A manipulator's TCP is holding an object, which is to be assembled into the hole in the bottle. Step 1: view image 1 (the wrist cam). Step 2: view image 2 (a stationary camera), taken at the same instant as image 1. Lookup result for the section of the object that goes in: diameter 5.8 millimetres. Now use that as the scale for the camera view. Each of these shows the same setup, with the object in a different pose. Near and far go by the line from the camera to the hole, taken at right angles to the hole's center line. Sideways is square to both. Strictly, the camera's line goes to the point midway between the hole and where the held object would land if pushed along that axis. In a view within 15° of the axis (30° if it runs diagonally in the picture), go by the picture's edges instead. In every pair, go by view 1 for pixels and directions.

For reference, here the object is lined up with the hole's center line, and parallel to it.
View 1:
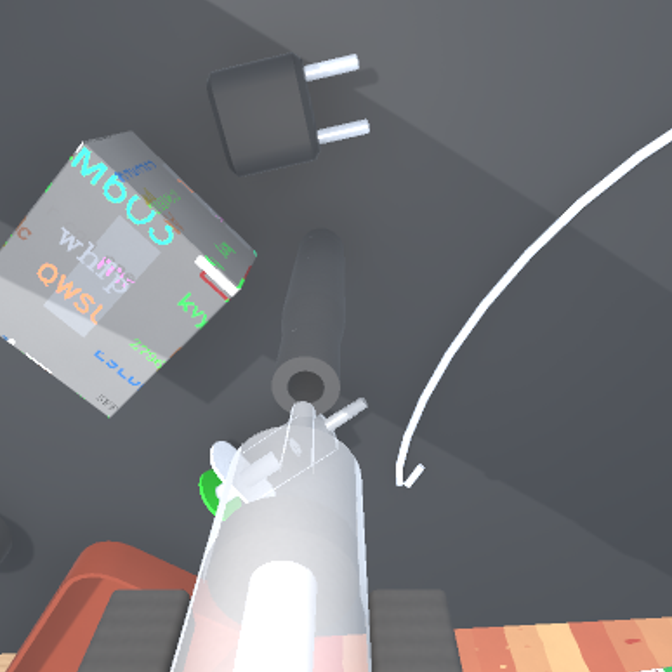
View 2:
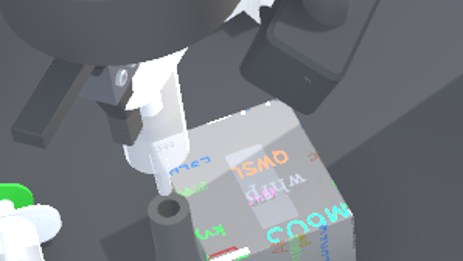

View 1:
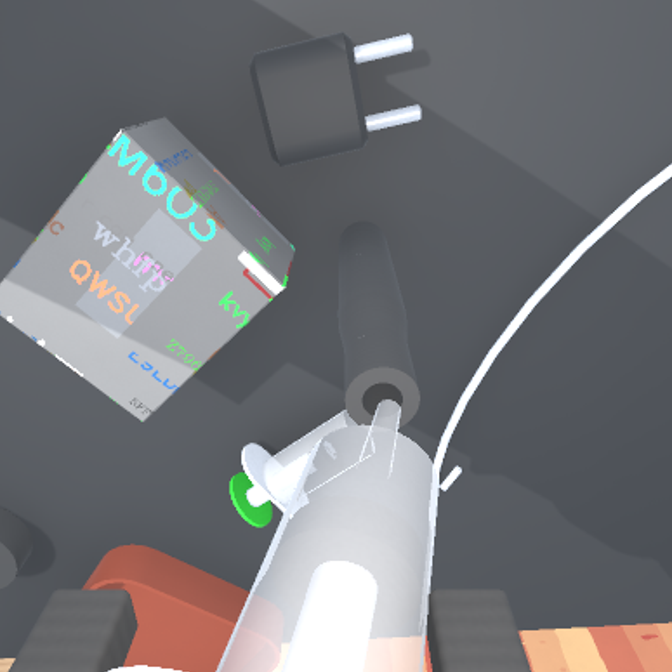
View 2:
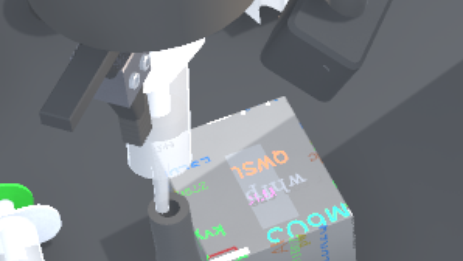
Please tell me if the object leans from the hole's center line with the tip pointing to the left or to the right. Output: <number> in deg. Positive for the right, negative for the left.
12
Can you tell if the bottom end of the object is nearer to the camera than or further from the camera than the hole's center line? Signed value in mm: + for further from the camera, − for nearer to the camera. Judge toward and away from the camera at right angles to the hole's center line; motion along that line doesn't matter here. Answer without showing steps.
1.9
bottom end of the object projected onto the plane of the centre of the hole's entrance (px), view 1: (388,408)
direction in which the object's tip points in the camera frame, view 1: [0.20, -0.49, 0.85]

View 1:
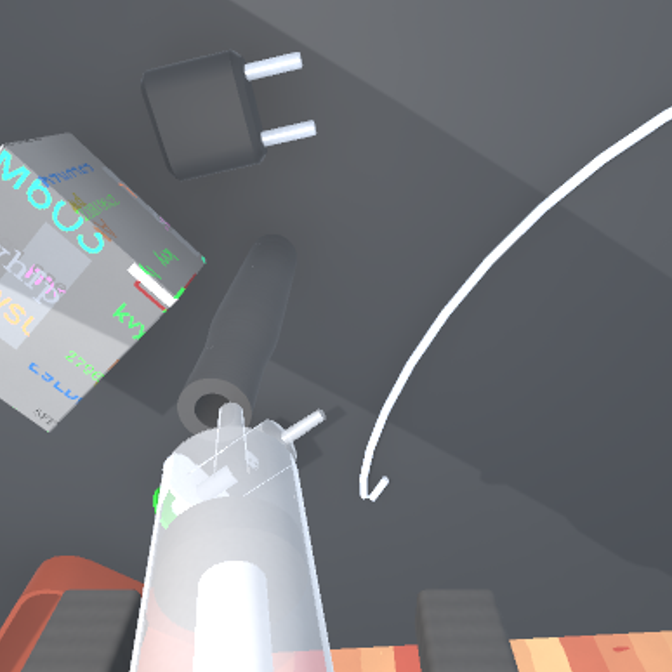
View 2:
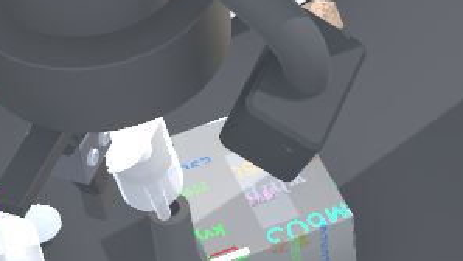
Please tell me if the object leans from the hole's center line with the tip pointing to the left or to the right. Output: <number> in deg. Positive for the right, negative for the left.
-9
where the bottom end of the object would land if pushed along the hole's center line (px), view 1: (231,411)
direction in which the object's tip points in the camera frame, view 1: [-0.17, -0.47, 0.86]

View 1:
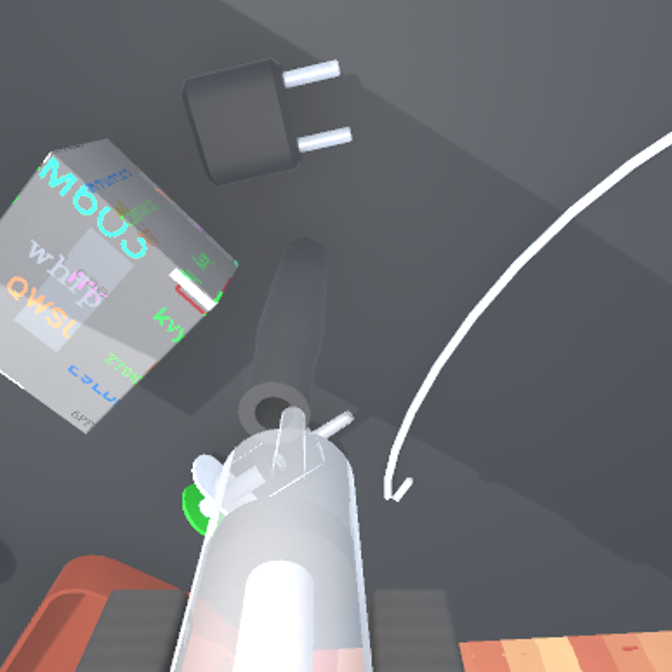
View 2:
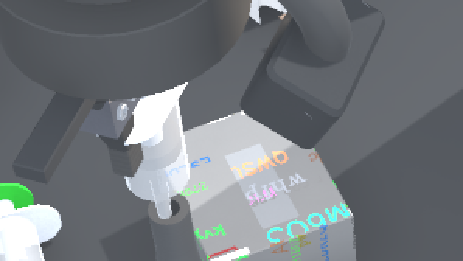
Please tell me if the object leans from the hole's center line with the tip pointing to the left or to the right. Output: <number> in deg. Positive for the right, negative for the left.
-2
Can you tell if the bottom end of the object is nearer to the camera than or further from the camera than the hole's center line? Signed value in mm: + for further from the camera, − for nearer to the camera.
-1.4
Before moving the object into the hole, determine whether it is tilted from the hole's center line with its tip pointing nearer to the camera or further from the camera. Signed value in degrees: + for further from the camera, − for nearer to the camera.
2
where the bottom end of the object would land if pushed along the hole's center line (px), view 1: (293,411)
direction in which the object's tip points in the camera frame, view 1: [-0.04, -0.45, 0.89]

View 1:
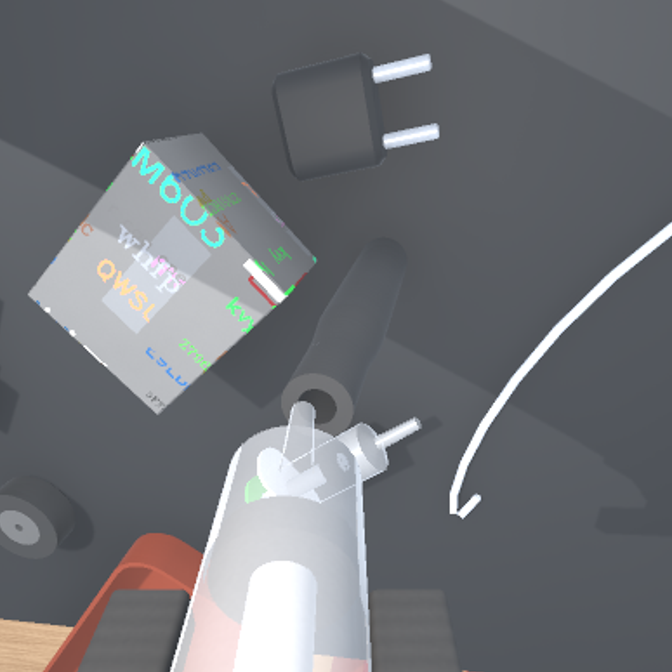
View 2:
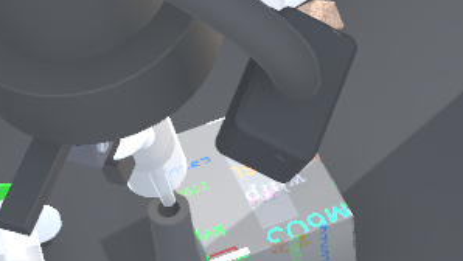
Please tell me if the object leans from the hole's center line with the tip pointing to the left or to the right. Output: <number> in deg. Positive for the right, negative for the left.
-10
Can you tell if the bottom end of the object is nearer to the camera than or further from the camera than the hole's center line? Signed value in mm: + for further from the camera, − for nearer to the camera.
1.9
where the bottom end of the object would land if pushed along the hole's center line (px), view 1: (303,409)
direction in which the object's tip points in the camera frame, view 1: [0.00, -0.48, 0.88]
